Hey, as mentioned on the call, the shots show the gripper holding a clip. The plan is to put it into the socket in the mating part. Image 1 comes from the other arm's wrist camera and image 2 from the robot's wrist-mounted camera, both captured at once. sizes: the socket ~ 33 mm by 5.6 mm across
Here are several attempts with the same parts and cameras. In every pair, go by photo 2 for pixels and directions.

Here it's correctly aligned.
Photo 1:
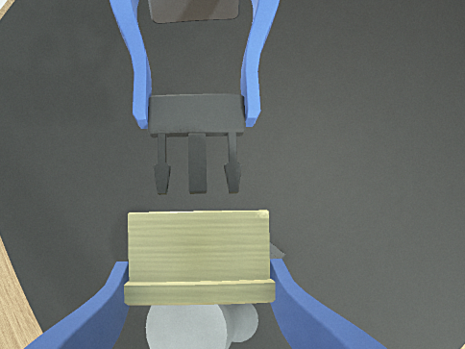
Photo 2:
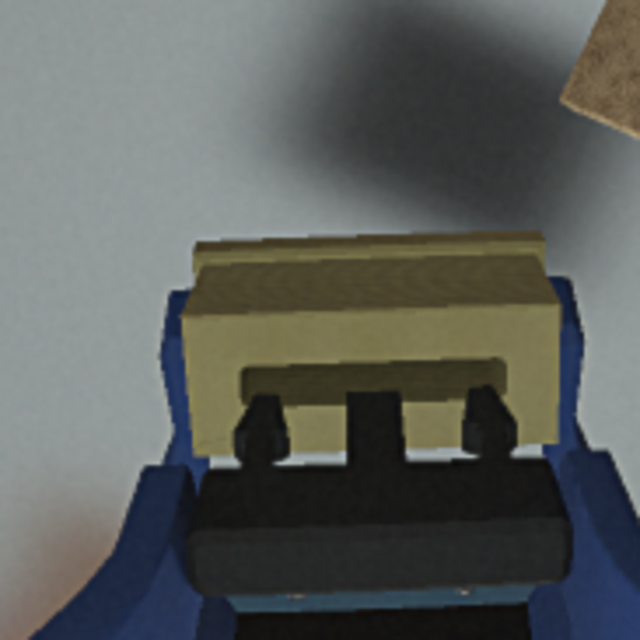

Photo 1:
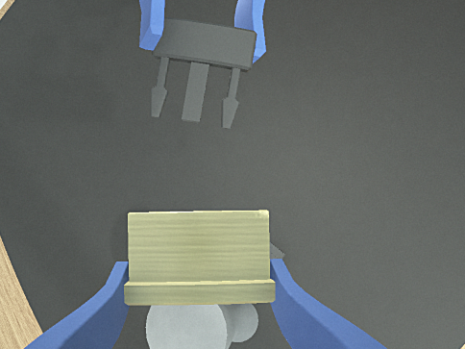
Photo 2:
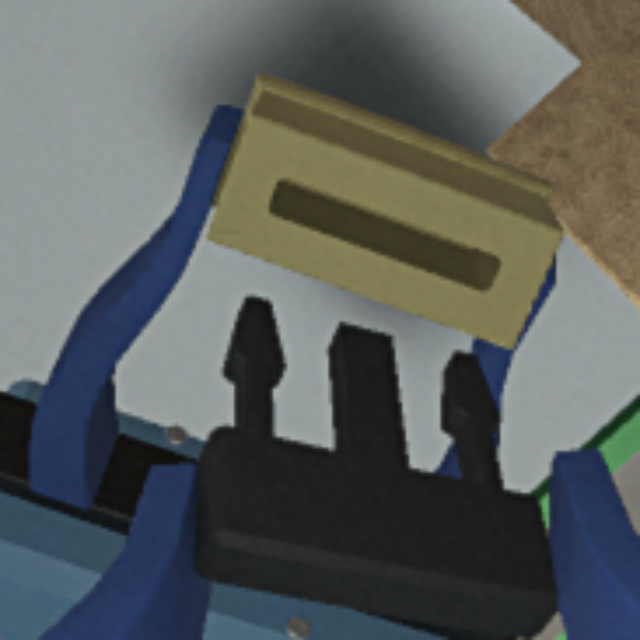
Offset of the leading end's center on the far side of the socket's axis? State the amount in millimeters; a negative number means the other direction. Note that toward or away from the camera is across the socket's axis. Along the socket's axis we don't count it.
3.2

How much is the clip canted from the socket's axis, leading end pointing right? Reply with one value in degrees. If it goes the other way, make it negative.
-3

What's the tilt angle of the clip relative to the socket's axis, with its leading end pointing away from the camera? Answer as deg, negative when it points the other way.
-20
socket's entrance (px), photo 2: (385, 235)
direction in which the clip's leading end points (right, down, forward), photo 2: [-0.10, -0.67, 0.74]
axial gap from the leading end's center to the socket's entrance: 32.1 mm
